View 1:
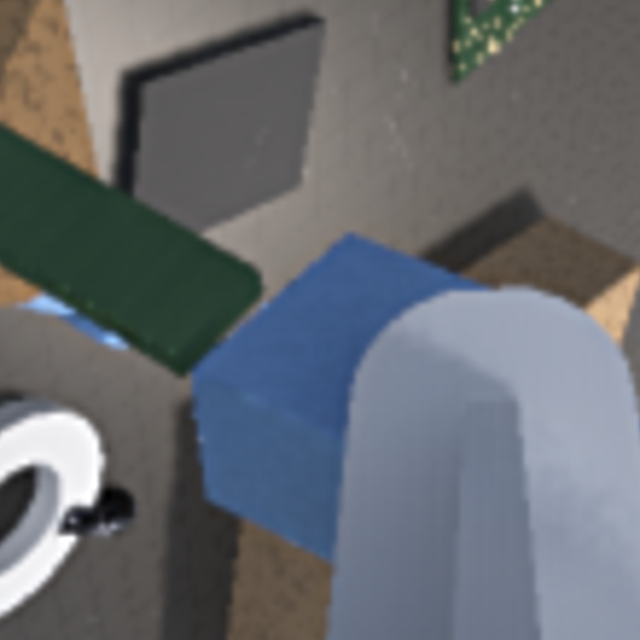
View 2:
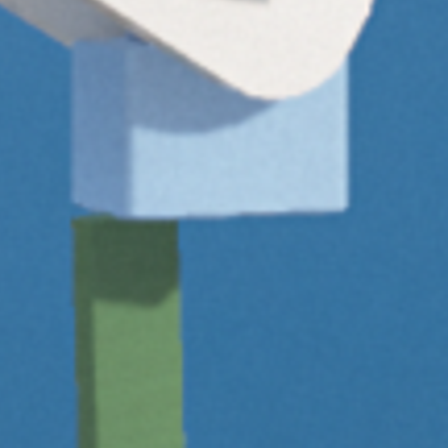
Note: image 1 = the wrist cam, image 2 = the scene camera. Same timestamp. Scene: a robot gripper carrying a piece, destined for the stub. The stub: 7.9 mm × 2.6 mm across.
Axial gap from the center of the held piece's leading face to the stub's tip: 0.11 cm

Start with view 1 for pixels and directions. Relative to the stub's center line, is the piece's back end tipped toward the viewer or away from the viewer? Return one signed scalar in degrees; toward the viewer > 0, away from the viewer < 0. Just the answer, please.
1
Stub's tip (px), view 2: (125, 213)
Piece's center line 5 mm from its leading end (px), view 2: (208, 139)
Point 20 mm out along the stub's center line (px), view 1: (488, 481)
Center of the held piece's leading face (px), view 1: (278, 363)

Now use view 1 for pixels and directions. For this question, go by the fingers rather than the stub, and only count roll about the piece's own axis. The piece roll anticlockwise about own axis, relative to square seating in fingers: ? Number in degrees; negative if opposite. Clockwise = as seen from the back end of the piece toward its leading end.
-15
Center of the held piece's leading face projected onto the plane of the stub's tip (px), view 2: (208, 222)
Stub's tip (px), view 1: (221, 323)

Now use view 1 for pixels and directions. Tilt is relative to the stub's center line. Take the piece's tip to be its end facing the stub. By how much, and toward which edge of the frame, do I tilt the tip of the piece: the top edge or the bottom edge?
6° toward the top edge
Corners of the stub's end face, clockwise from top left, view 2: (70, 218), (158, 202), (179, 208), (91, 223)

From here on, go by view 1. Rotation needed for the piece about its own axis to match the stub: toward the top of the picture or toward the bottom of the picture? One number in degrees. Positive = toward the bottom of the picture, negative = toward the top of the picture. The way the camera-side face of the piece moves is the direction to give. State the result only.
15

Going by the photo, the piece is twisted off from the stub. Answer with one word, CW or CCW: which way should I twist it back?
CCW
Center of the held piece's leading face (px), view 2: (207, 208)

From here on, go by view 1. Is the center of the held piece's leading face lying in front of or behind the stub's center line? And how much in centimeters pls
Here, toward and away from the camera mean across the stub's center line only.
0.71 cm behind
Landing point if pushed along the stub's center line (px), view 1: (265, 356)
